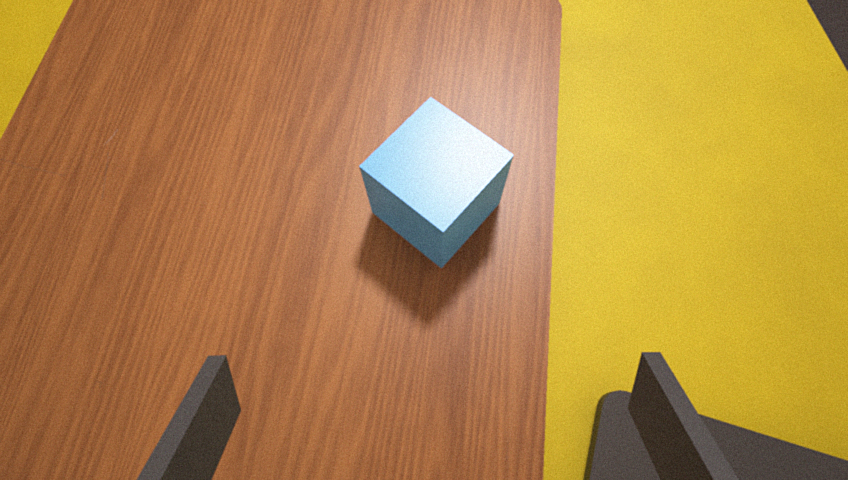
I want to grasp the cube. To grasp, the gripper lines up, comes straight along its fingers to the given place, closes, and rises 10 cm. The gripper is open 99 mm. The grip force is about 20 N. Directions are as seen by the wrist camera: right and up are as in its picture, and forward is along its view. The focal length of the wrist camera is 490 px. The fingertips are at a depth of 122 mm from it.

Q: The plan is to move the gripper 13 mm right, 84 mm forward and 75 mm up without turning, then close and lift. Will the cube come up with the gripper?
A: Yes.

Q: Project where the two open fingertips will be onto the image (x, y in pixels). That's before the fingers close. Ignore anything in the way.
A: (342, 145) and (577, 142)

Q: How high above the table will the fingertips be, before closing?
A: 43 mm
